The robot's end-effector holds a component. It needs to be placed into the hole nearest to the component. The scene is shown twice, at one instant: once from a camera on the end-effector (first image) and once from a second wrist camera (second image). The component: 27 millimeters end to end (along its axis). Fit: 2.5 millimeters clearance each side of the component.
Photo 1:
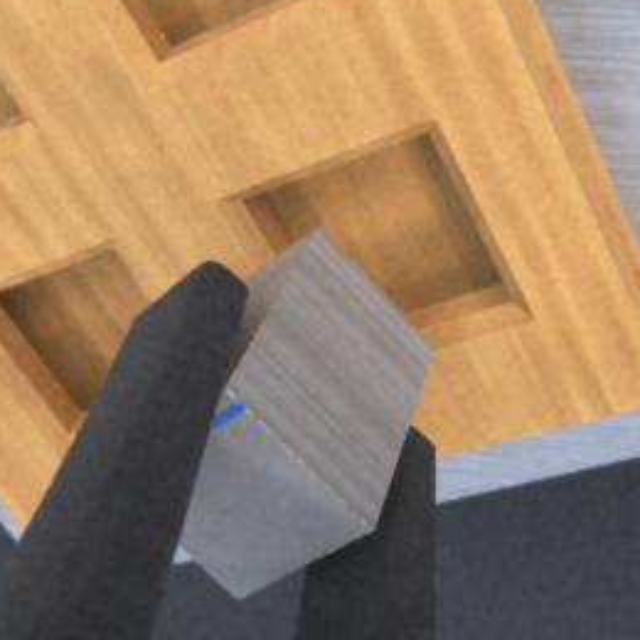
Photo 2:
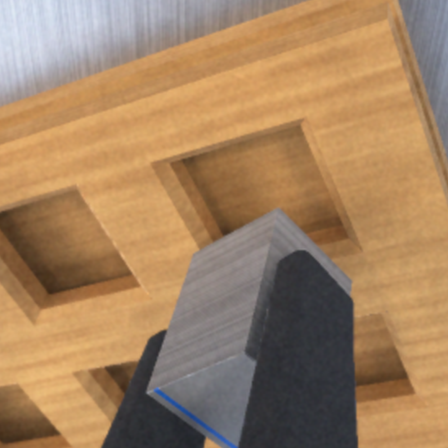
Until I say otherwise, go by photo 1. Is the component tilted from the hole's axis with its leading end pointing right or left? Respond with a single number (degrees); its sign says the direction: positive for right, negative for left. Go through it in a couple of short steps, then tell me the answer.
Leading end at (318, 326)
20 mm back along its center line: (258, 448)
If it were straight, that would be at (277, 454)
The difference has a component of 19.9 px left
At about 10.7 px/mm, that's 19.9 / 10.7 = 1.9 mm
Its tail end leans asin(1.9 / 20) = 5° that way, so its leading end points right
So: +5
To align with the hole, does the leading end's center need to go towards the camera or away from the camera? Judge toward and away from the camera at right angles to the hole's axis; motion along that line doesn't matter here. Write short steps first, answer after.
Photo 1: leading end at (318, 326), hole at (375, 261)
Photo 2: leading end at (272, 265), hole at (259, 208)
Let g be the gap along the axis, d the offset away from photo 1's camera, and s the offset to the right in photo 1
s ≈ -3.9 mm
In photo 1 it looks 8.5 mm out along the axis: 0.57 g + 0.82 d + 0.02 s = 8.5
In photo 2 it looks 4.4 mm across the axis (right is positive): 0.99 d + 0.1 s = 4.4
Solving: g = 8.1 mm, d = 4.8 mm
So: towards
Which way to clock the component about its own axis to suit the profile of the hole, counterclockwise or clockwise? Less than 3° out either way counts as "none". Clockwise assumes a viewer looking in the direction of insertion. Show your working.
Across its leading end, its midline runs from (260, 267) to (375, 383)
Matched to the hole, that would run from (280, 257) to (355, 391)
So it's rolled about 17° counterclockwise
So: clockwise
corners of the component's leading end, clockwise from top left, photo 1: (206, 307), (318, 224), (436, 346), (319, 417)
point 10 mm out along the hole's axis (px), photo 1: (360, 313)
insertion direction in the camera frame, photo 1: [0.17, -0.54, 0.83]
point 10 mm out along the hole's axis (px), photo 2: (249, 246)
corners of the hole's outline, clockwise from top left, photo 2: (165, 169), (298, 131), (348, 246), (225, 274)
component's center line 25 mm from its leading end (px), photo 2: (242, 396)
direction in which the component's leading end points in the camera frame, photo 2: [0.15, -0.68, 0.72]
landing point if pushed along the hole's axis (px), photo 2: (279, 235)
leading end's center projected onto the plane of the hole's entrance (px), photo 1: (332, 284)
